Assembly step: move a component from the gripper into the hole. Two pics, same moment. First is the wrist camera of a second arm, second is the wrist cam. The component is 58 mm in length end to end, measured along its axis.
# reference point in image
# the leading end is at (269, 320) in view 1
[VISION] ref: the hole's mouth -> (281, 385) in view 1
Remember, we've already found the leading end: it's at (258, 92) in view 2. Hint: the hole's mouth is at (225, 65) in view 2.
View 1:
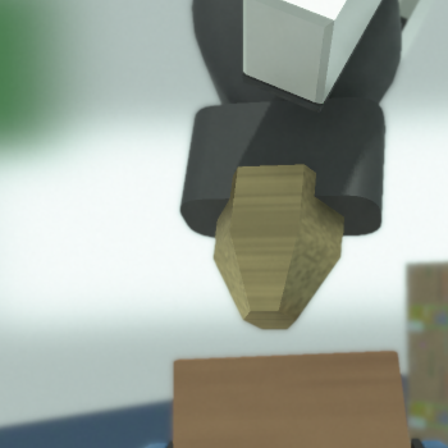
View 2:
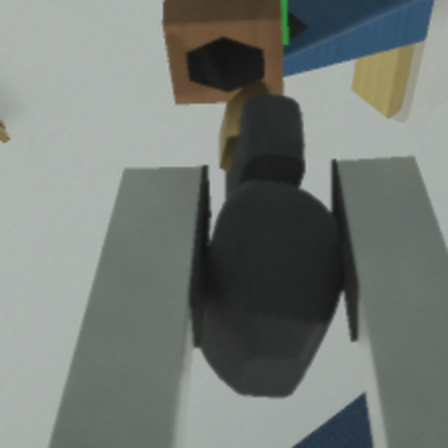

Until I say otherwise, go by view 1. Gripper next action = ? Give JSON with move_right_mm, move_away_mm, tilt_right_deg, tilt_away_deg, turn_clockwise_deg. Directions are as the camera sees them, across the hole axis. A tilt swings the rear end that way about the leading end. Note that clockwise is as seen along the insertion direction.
{"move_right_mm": 0.9, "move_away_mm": 5.9, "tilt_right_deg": -9, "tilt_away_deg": 0, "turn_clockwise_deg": -14}
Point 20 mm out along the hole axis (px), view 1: (271, 230)
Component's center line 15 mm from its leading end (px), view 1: (281, 203)
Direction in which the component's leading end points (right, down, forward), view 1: [-0.09, 0.90, -0.42]
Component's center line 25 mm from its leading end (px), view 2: (263, 198)
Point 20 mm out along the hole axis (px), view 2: (226, 156)
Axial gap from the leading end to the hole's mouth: 6 mm
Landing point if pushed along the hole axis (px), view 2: (258, 68)
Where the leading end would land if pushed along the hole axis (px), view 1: (272, 368)
